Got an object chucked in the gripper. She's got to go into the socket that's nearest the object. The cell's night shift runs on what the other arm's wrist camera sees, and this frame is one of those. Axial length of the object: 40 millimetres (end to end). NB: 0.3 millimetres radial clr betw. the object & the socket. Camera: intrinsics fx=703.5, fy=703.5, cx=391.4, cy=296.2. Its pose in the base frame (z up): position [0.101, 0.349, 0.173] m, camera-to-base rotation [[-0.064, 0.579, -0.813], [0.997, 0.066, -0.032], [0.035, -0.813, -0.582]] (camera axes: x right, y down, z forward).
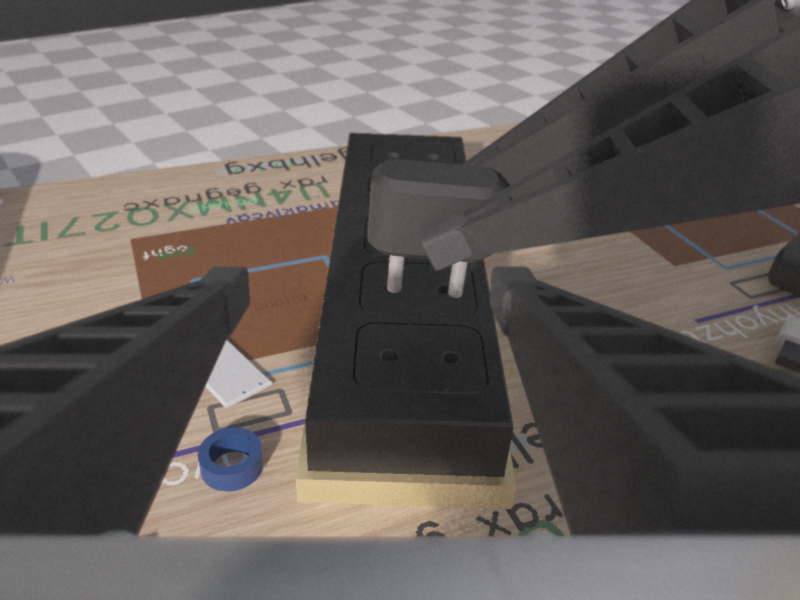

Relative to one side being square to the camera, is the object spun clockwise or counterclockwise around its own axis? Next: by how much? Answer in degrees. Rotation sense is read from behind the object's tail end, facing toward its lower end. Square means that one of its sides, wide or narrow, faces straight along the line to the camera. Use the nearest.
5 deg counterclockwise
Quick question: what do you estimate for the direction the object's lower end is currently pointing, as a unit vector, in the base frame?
[0.04, -0.04, -1.00]
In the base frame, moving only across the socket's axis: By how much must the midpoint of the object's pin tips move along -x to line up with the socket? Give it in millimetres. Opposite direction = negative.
-12.5
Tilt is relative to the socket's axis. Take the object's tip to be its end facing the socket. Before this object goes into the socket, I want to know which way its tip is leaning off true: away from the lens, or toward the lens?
Toward the lens
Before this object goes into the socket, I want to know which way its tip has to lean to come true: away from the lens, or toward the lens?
Away from the lens
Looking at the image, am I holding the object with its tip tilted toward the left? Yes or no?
Yes
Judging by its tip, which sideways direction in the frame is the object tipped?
Left
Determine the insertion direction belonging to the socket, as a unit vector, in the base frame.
[0.00, 0.00, -1.00]
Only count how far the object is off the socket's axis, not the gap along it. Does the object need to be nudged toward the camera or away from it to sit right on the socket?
Toward it
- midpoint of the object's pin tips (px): (424, 292)
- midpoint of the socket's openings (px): (420, 355)
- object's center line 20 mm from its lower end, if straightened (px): (428, 236)
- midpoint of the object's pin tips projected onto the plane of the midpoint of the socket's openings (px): (421, 330)
